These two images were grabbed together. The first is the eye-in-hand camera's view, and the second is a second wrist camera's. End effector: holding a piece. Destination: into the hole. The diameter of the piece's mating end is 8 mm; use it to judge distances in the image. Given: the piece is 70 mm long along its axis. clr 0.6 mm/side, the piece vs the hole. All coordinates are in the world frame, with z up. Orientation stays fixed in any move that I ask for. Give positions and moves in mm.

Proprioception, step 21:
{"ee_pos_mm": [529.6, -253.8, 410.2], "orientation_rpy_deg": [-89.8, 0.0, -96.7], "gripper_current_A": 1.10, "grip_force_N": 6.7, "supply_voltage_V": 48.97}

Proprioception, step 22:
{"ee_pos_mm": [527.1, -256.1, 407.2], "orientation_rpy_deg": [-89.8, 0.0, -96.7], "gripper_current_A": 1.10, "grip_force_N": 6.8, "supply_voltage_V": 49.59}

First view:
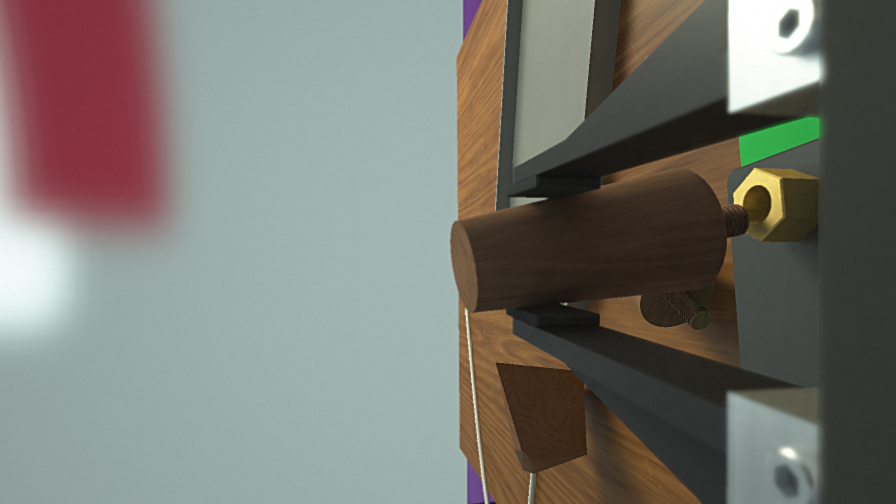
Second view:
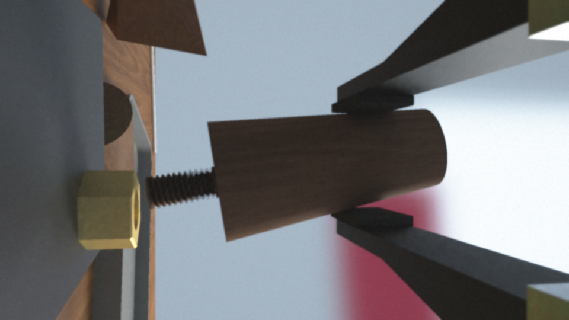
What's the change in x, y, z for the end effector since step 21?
[-2.5, -2.3, -3.0]
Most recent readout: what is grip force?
6.8 N
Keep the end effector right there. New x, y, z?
[527.1, -256.1, 407.2]
